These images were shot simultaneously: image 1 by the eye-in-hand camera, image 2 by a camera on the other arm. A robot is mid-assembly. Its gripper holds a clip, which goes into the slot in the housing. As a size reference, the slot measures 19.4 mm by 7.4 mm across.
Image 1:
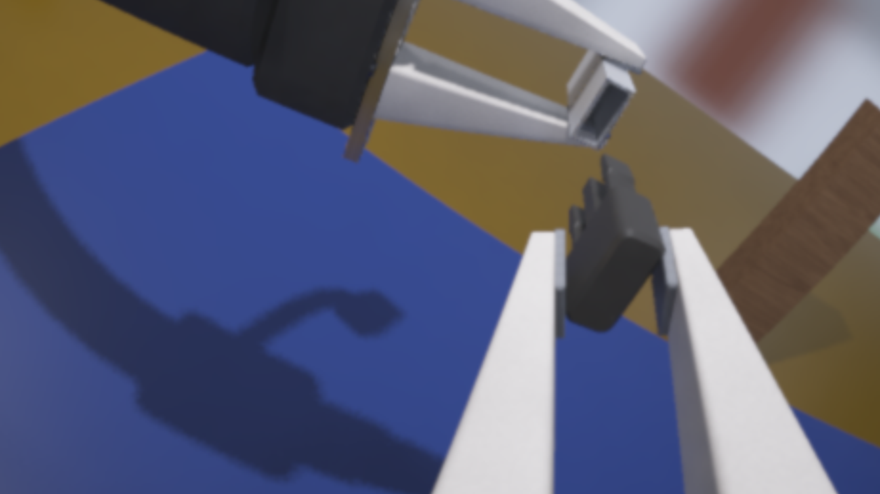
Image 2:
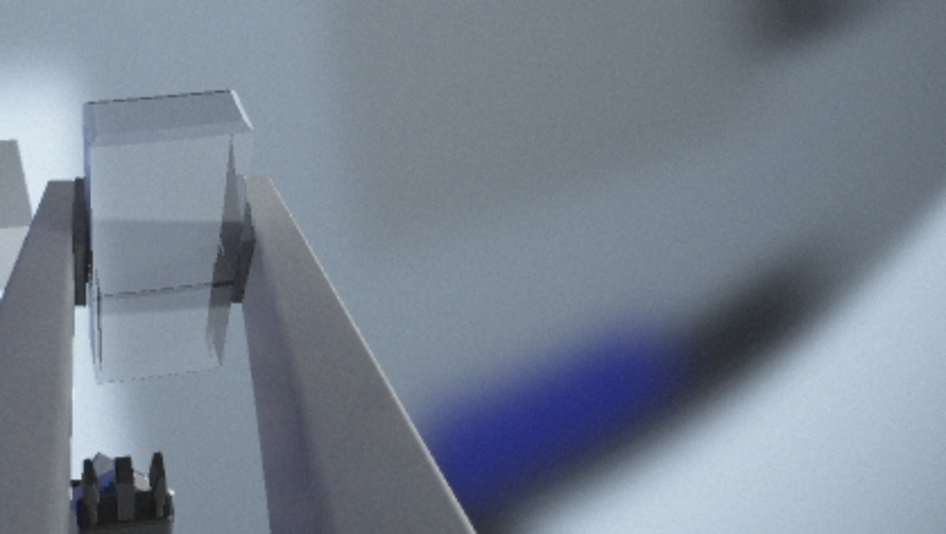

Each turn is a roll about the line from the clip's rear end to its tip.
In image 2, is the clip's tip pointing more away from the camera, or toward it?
toward
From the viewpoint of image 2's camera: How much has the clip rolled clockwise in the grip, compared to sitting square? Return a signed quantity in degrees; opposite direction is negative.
-28.6
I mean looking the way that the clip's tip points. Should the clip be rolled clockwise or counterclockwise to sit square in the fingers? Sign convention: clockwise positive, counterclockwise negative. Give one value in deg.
-28.6
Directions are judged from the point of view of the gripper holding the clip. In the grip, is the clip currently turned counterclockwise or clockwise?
clockwise
